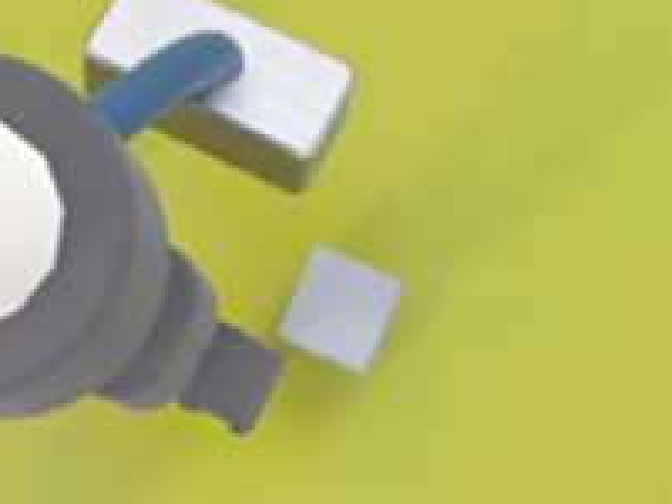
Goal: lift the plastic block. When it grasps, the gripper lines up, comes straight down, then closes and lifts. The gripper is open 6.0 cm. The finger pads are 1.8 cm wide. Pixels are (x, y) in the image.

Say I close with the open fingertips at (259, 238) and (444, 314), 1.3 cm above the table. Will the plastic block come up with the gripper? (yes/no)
yes
